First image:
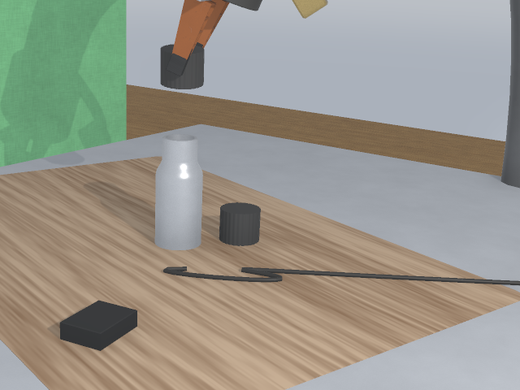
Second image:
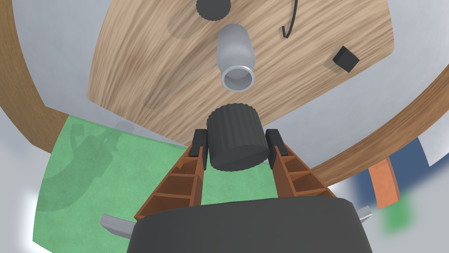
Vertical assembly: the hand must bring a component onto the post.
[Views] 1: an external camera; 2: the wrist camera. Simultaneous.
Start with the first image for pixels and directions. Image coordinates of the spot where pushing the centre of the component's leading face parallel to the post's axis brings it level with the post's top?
(180, 135)

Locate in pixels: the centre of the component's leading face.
(182, 83)

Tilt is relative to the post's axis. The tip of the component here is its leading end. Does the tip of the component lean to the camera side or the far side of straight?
It leans to the far side, by 8°.

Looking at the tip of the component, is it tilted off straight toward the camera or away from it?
Away

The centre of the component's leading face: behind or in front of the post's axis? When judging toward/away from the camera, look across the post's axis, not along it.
Behind

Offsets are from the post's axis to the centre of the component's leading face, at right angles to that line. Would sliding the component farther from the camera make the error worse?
Yes

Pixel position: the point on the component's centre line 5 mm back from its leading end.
(182, 77)

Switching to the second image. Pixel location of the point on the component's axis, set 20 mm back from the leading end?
(237, 145)

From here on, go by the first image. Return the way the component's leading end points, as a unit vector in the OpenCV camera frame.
[-0.05, 0.91, 0.40]

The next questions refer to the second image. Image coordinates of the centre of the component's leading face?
(232, 121)

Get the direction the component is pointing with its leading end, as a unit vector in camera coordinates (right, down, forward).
[-0.14, -0.80, 0.59]

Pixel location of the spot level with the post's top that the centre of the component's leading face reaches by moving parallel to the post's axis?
(230, 80)

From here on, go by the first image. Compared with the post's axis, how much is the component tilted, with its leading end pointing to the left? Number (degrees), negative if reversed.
-1

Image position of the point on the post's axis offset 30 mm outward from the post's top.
(180, 103)

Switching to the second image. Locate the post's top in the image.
(238, 80)

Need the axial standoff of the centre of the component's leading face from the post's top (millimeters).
46.6

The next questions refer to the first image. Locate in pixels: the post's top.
(180, 137)

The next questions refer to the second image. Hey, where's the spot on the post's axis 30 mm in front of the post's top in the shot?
(240, 103)

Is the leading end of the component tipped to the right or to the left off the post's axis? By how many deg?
8° left
